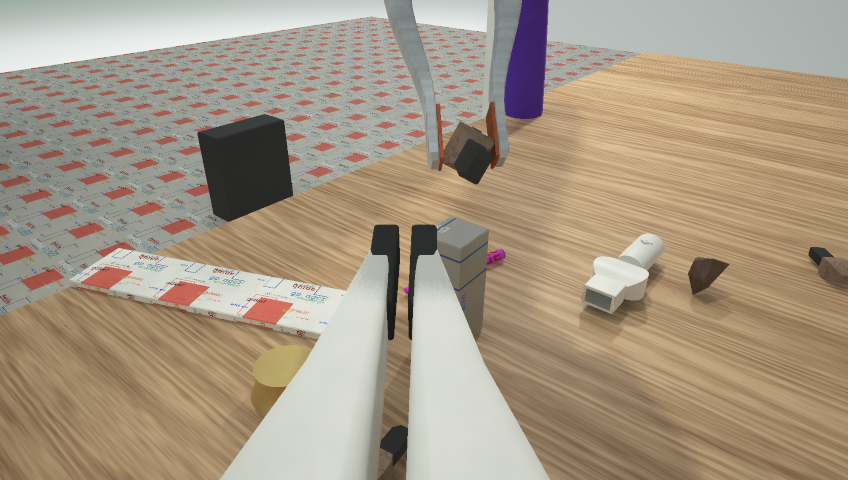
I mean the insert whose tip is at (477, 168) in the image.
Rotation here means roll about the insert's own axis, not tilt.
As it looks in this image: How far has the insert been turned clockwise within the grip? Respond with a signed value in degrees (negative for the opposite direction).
30
